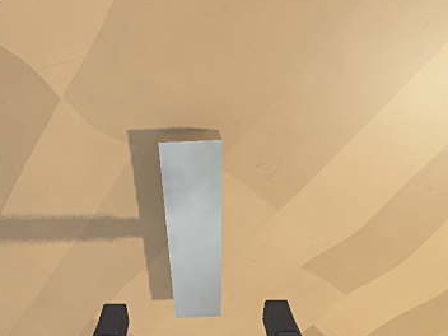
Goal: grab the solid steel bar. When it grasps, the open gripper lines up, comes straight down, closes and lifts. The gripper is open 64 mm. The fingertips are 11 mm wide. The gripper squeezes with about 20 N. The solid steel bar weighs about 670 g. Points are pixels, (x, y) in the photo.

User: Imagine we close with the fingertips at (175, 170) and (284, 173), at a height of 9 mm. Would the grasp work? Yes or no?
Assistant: No
